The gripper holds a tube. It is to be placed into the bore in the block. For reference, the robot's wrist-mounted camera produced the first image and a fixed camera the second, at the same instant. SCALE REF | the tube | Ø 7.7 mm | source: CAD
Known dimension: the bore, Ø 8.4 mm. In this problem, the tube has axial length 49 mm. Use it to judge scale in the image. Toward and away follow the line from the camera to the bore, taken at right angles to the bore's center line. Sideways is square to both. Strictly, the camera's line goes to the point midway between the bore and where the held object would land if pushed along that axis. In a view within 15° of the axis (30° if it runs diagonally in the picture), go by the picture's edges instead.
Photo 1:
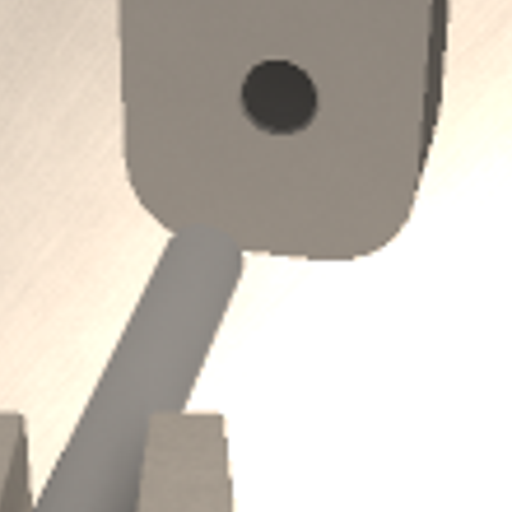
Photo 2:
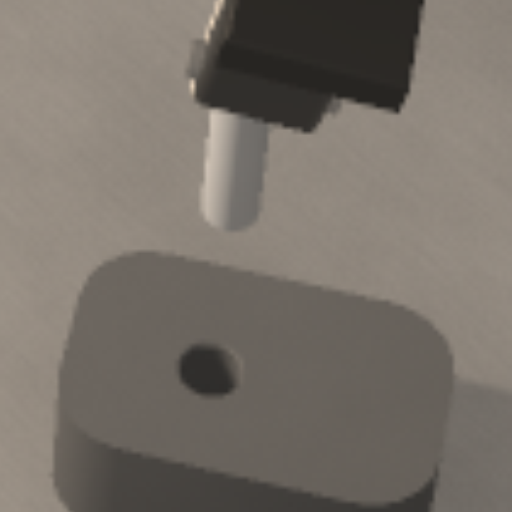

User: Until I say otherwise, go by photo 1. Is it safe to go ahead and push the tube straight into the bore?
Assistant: Yes. It's lined up and straight, so push it straight in.
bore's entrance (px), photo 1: [278, 97]
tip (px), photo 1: [204, 260]
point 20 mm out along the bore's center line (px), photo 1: [238, 182]
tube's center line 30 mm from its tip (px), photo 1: [116, 449]
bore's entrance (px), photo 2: [211, 369]
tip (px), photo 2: [230, 207]
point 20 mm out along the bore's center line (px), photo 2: [221, 280]
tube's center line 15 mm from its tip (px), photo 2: [238, 134]
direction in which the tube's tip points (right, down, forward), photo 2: [0.03, 0.73, 0.68]
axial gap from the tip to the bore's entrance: 35.7 mm
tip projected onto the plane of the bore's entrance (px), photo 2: [211, 370]
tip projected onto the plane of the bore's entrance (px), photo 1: [280, 96]
